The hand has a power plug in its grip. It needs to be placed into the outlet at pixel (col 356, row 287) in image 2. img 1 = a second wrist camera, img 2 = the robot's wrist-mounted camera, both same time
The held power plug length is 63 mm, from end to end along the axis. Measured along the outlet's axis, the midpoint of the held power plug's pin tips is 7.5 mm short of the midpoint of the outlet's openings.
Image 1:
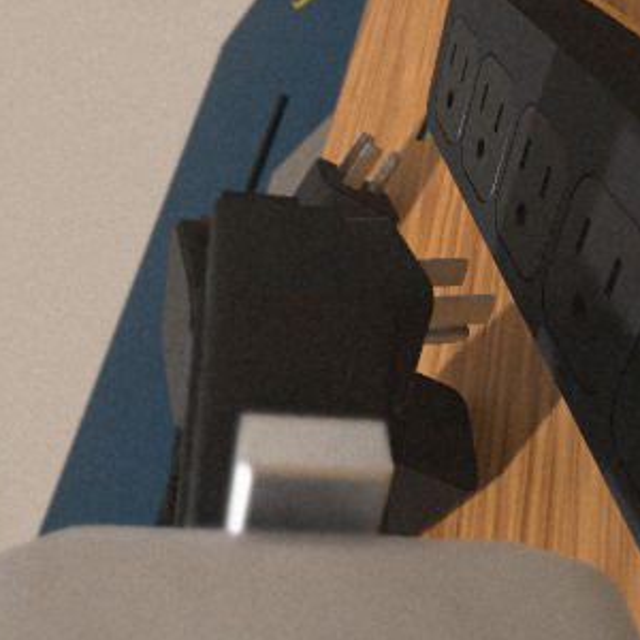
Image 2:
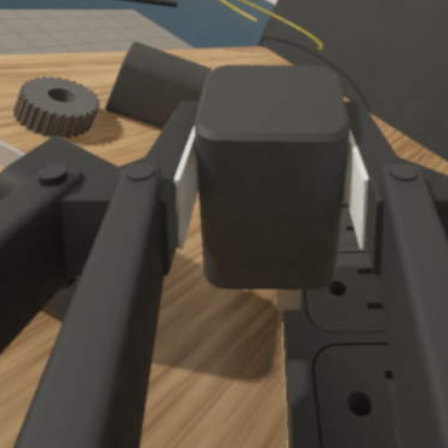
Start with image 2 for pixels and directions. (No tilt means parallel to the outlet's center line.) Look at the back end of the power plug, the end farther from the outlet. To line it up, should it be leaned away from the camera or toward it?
Away
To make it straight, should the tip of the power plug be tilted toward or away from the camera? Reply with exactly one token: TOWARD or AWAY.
TOWARD
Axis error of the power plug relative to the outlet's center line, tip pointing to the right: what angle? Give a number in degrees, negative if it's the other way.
-2.0
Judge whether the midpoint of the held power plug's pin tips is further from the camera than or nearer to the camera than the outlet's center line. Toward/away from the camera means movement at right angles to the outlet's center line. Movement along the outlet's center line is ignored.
nearer
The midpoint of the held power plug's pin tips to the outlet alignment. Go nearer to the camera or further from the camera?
further
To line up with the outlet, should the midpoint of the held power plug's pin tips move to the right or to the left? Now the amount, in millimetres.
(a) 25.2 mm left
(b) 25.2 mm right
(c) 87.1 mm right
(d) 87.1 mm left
b
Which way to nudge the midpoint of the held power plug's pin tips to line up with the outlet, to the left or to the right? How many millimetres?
25.2 mm right
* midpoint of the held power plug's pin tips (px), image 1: [471, 309]
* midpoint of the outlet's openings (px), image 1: [528, 190]
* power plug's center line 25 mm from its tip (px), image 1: [361, 314]
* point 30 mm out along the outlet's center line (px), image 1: [386, 176]
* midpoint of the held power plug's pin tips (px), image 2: [269, 284]
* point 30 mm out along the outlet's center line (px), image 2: [360, 197]
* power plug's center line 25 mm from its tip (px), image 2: [270, 218]
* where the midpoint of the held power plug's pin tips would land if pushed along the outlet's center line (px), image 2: [269, 307]
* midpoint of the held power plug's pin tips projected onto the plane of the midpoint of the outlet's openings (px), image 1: [505, 312]
